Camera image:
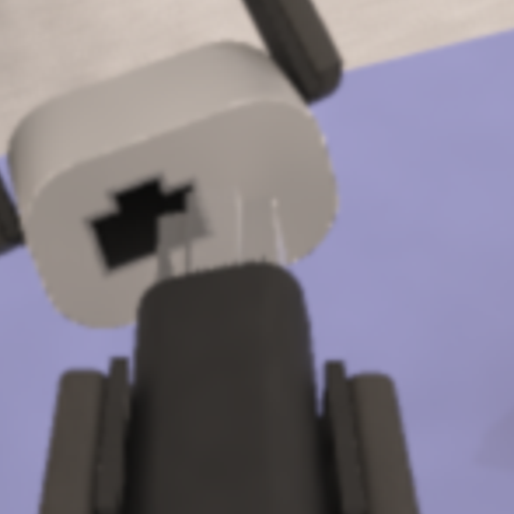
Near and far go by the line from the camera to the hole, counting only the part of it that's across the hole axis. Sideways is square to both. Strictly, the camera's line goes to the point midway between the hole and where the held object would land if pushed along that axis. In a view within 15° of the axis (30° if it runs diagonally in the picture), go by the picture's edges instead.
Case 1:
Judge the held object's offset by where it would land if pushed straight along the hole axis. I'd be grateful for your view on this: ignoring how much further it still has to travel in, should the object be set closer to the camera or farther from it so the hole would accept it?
farther

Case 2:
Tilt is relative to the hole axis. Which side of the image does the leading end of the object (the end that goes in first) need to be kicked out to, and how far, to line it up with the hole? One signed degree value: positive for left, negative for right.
13°

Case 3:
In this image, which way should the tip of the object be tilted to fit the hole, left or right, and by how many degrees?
Left, 13 degrees

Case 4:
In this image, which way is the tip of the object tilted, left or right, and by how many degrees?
Right, 13 degrees

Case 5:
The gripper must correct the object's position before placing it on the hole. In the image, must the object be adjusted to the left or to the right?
To the left

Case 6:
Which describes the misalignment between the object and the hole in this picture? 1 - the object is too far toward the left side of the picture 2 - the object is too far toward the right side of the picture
2
